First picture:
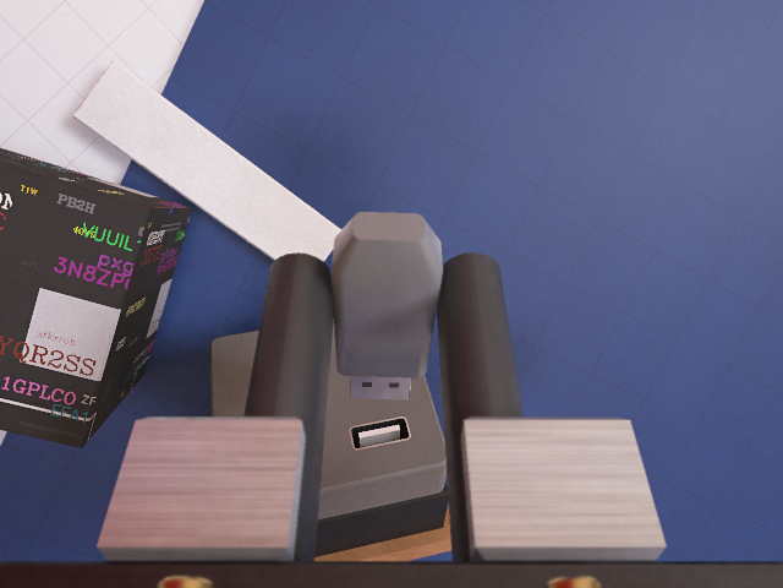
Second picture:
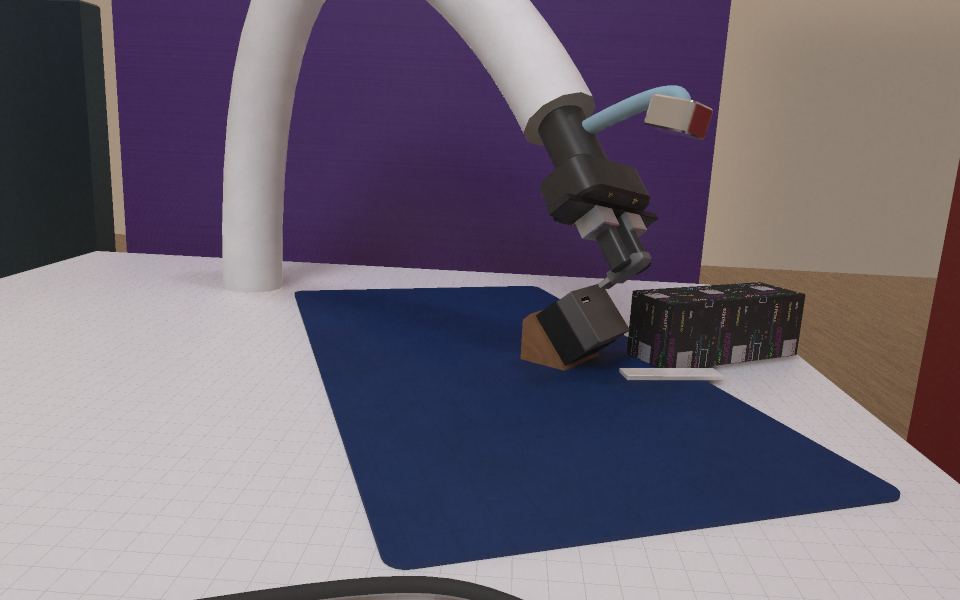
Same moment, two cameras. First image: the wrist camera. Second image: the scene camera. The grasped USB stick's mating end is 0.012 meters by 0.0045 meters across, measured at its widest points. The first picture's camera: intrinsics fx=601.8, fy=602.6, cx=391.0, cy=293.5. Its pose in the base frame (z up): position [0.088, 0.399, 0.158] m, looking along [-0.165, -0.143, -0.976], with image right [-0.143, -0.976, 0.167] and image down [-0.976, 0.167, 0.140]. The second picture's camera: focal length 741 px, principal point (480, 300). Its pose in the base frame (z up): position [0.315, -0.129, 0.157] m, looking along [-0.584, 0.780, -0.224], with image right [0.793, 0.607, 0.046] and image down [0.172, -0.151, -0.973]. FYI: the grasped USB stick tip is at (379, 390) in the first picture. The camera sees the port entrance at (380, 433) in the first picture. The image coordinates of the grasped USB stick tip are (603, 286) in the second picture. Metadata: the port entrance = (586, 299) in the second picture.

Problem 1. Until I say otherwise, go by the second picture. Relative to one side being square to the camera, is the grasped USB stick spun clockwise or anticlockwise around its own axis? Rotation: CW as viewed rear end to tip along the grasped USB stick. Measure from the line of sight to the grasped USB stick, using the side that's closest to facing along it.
Clockwise
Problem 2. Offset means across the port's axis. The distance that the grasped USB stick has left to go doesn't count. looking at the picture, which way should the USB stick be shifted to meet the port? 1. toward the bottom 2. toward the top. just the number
1
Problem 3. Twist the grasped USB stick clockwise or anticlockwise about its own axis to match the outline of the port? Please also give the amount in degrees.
Anticlockwise, 13 degrees
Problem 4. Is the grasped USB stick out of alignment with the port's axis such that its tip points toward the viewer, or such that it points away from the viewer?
Away
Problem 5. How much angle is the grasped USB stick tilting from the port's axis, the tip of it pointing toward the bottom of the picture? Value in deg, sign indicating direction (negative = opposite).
1
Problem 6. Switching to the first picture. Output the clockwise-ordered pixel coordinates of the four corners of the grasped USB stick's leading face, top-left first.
(350, 380), (408, 381), (409, 400), (349, 399)
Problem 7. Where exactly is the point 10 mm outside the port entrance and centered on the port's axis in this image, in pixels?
(379, 411)
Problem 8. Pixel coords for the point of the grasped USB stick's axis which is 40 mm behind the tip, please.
(387, 253)
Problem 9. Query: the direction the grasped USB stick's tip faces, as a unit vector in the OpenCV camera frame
[-0.05, 0.65, 0.76]
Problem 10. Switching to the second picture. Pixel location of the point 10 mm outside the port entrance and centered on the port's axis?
(595, 293)
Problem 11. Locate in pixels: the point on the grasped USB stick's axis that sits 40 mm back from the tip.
(640, 259)
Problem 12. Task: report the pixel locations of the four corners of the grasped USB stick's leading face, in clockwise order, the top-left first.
(597, 283), (606, 284), (609, 289), (599, 288)
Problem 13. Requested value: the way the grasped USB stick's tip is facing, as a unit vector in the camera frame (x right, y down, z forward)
[-0.60, 0.51, 0.62]
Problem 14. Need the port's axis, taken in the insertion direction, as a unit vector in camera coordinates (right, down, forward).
[-0.63, 0.50, 0.59]
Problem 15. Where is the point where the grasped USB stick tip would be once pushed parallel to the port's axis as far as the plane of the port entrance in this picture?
(585, 299)
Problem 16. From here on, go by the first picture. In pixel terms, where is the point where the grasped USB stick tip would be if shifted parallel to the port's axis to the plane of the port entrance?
(381, 435)
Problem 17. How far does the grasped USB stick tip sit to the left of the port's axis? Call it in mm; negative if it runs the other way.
-0.2
